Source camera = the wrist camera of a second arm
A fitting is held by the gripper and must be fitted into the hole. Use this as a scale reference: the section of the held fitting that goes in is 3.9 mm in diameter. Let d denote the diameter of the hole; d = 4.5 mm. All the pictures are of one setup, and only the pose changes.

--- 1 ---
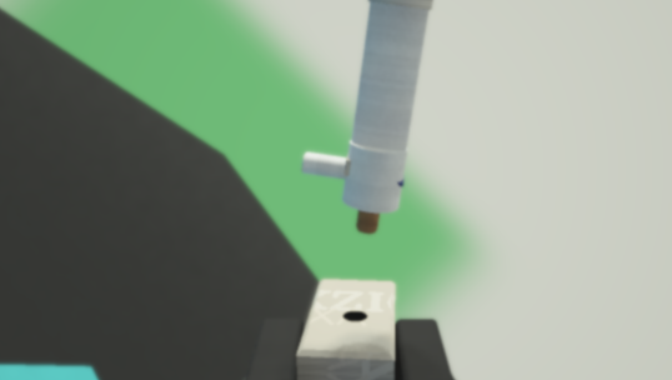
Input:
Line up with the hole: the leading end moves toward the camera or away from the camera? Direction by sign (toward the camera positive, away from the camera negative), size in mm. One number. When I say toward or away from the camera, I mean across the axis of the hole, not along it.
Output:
-0.3
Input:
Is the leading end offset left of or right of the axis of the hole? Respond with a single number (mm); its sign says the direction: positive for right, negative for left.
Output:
1.9
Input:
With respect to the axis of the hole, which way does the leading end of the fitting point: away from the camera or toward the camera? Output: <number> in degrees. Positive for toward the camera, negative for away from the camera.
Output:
-3
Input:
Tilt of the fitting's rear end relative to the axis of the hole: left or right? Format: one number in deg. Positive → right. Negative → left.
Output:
7

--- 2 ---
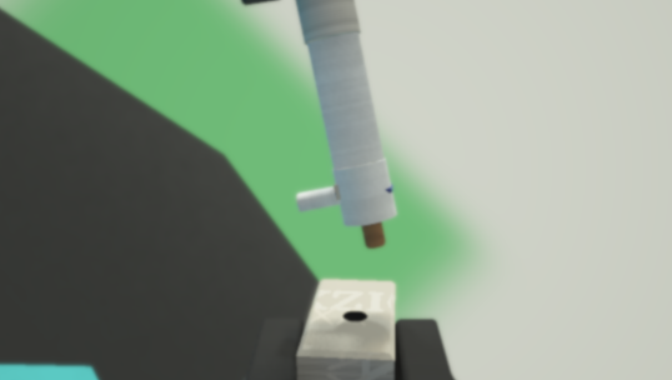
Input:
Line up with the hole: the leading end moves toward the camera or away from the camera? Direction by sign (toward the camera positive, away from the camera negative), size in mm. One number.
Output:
3.8
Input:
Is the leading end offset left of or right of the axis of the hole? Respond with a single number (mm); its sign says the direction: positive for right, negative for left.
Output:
3.8
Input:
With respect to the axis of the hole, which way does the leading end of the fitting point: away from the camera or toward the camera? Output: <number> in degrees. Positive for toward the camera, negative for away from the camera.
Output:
7
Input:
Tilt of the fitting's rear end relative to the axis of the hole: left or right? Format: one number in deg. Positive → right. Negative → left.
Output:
-12
